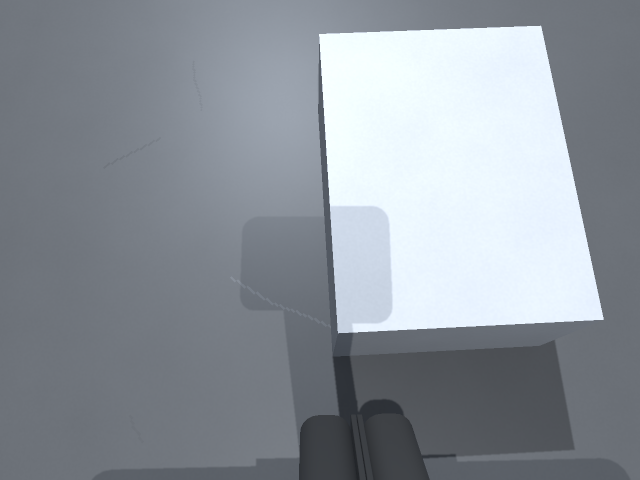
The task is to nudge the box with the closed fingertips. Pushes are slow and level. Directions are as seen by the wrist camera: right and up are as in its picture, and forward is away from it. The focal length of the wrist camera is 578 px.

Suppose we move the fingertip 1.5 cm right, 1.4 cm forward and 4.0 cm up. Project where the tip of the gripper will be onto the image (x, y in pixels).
(405, 270)

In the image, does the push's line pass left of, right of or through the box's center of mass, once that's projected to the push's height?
Through it

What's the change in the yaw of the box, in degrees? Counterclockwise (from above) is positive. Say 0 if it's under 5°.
0
